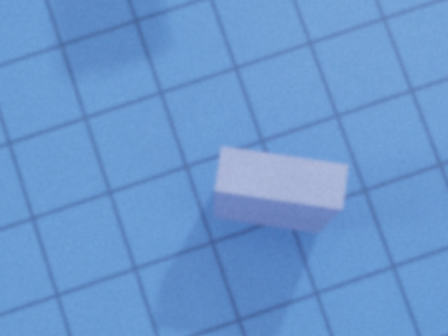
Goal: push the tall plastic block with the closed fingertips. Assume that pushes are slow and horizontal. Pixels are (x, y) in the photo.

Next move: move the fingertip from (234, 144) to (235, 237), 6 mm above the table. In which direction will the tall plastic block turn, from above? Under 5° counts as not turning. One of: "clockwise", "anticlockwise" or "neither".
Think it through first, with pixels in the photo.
In the photo, it goes mostly down.
The center of mass is at (274, 193). Projected to the push's height, it's at (269, 205).
The push's line passes left of the center of mass.
Pushing down, left of the center of mass, turns it counterclockwise.
Answer: anticlockwise
